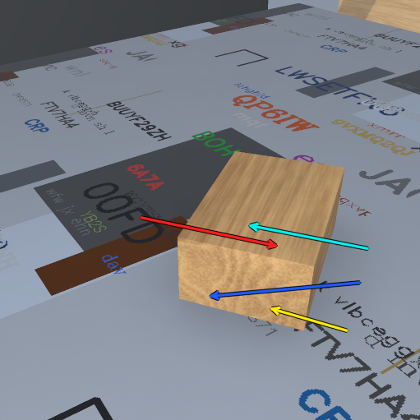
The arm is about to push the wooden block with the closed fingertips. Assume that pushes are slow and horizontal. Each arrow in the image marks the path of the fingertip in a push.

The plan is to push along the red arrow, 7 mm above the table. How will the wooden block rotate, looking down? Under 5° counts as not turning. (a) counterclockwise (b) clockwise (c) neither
b
